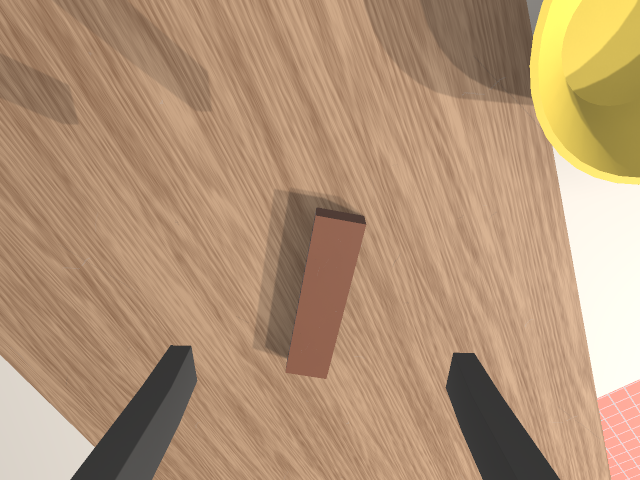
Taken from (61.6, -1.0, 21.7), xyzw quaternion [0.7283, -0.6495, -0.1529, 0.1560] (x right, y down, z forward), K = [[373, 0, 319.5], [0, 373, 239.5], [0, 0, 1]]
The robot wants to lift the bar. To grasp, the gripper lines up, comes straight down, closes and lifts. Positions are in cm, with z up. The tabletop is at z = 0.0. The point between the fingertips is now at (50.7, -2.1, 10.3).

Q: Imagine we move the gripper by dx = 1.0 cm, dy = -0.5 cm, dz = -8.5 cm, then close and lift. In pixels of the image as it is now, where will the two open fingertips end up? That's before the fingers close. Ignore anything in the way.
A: (249, 248) and (420, 252)

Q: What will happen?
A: The fingers miss it, and close on air.

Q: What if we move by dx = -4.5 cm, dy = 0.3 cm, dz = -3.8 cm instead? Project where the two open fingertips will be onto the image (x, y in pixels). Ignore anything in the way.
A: (214, 375) and (402, 380)

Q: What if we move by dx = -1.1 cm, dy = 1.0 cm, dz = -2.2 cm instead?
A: (189, 345) and (408, 350)

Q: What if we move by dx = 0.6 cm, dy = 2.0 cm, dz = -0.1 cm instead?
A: (144, 345) and (403, 352)

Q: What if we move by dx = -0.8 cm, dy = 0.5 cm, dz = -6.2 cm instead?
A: (221, 293) and (404, 297)

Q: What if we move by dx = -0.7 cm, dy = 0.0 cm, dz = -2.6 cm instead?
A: (213, 334) and (429, 339)

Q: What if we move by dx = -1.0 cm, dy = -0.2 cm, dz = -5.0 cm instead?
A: (229, 310) and (420, 314)

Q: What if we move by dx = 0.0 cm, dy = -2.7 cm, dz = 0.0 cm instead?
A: (260, 370) and (514, 377)

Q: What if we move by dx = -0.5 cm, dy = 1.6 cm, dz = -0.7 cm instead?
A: (162, 358) and (403, 364)
